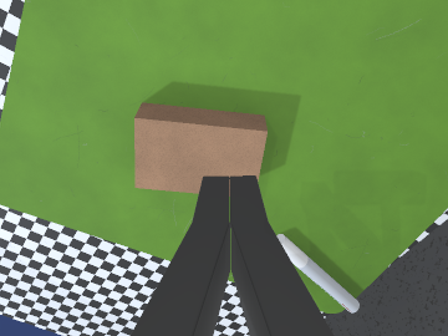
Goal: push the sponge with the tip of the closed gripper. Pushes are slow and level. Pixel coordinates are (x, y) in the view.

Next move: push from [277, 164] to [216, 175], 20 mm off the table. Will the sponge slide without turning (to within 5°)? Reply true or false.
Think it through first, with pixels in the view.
In the view, it goes mostly left.
The center of mass is at [199, 151].
The push's line passes below the center of mass.
Pushing left, below the center of mass, turns it clockwise.
Answer: false
